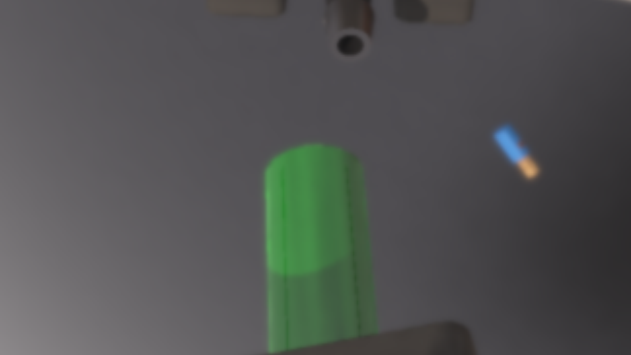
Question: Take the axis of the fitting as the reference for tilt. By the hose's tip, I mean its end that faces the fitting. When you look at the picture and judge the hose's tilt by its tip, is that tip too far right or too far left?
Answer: The tip is too far left.
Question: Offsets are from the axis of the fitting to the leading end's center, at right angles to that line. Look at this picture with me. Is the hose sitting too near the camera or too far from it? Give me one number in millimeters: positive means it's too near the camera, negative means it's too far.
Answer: -0.9 mm
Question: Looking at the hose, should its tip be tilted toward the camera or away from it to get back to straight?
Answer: away
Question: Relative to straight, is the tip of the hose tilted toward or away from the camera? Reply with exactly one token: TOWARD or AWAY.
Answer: TOWARD
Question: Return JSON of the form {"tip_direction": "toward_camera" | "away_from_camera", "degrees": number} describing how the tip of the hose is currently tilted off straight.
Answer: {"tip_direction": "toward_camera", "degrees": 9}
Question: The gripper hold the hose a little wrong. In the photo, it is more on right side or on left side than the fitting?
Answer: Left side
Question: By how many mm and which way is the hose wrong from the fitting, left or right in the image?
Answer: 3.5 mm left
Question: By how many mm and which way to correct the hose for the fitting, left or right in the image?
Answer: 3.5 mm right
